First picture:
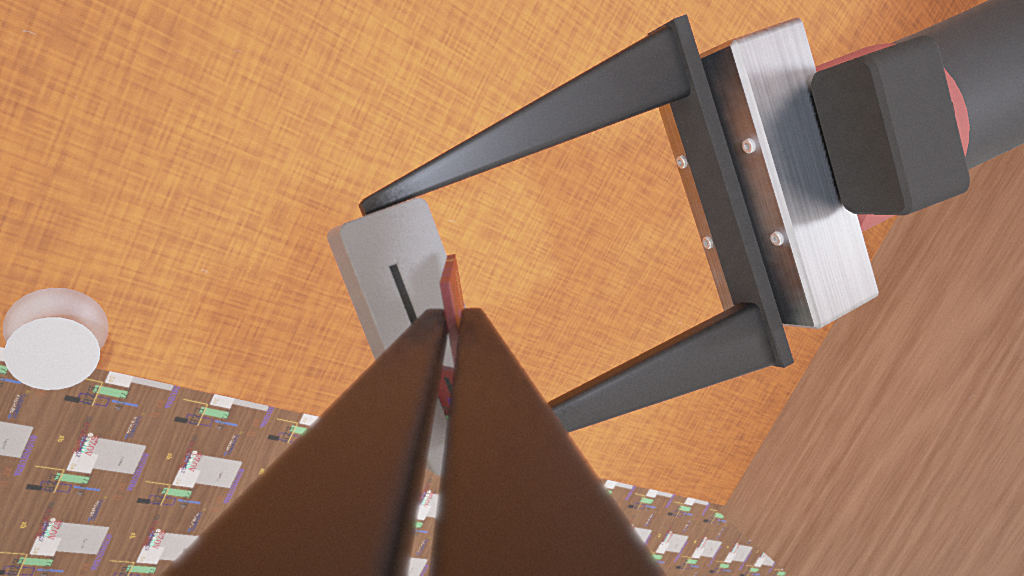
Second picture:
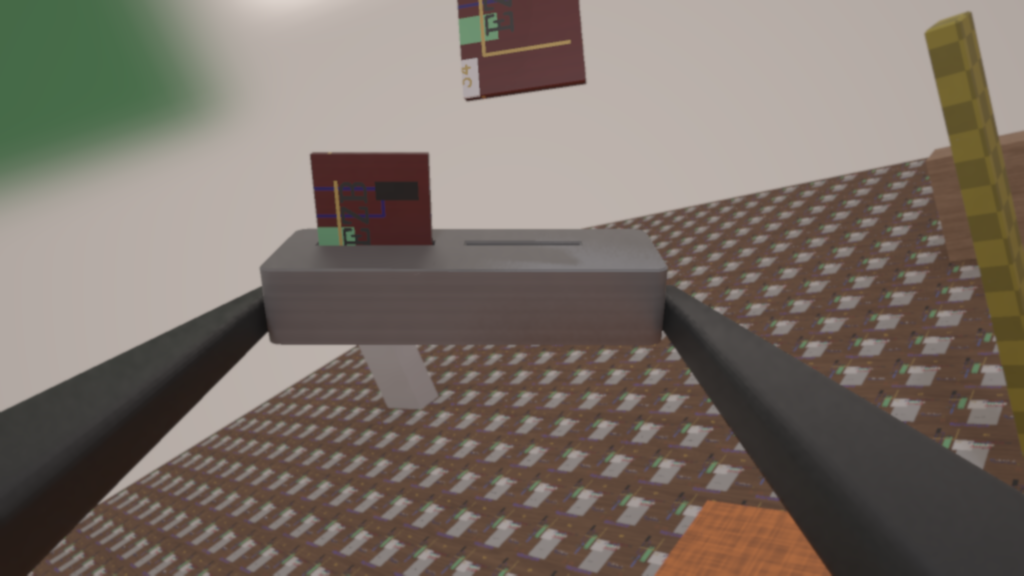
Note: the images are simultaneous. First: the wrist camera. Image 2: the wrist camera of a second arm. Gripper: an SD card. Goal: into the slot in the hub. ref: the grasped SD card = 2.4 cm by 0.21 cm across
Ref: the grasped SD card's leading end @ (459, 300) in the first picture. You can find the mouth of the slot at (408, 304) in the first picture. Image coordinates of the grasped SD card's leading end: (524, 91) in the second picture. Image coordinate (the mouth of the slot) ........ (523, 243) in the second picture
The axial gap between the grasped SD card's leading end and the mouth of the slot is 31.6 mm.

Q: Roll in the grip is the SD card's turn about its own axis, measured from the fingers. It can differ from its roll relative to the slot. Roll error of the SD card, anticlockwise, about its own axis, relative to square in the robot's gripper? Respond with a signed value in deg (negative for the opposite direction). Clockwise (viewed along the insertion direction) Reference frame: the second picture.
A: 7.5
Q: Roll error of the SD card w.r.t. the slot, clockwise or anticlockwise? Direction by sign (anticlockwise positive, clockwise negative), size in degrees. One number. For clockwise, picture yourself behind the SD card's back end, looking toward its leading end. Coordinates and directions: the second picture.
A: -9.9
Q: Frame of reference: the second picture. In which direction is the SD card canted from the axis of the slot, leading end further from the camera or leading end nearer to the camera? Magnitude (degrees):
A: Nearer, 28.6°
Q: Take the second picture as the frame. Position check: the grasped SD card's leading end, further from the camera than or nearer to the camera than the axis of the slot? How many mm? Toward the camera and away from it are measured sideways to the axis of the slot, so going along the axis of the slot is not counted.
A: Nearer, 2.7 mm
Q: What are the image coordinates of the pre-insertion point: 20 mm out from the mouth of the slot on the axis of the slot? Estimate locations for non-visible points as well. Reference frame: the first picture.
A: (433, 304)
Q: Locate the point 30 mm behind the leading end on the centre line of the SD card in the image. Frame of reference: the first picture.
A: (454, 335)
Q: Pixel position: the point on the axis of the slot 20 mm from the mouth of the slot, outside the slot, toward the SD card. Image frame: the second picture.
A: (523, 149)
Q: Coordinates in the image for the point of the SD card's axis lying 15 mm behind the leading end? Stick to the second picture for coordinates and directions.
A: (519, 18)
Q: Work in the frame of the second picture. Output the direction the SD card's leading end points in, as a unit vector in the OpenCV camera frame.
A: [0.07, 0.99, -0.13]
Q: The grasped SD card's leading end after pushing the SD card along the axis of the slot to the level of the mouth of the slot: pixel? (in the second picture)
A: (523, 246)
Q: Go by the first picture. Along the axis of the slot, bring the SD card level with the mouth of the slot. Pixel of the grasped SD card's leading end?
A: (416, 300)
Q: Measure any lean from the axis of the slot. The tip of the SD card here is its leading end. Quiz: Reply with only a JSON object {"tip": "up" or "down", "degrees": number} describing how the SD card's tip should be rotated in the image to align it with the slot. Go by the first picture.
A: {"tip": "down", "degrees": 14.3}
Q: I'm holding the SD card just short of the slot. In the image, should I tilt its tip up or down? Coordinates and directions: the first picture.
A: Down
